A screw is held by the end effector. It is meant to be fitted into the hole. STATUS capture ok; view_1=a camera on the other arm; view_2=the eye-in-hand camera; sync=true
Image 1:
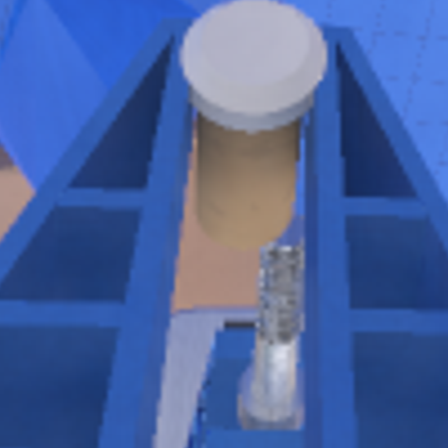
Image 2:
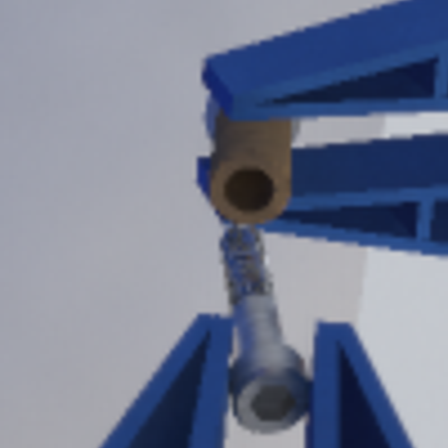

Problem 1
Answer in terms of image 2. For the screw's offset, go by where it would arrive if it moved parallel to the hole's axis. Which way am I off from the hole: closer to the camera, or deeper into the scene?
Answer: Deeper into the scene.
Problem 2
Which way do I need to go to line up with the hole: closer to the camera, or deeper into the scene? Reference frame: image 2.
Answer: Closer to the camera.
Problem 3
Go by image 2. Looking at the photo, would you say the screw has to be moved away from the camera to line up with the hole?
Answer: No
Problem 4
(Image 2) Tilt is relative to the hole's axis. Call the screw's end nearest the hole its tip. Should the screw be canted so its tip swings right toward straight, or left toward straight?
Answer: Right
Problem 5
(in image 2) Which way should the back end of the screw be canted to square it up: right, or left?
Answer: It should be canted left.
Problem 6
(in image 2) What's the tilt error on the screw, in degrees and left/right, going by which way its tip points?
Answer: 7° left
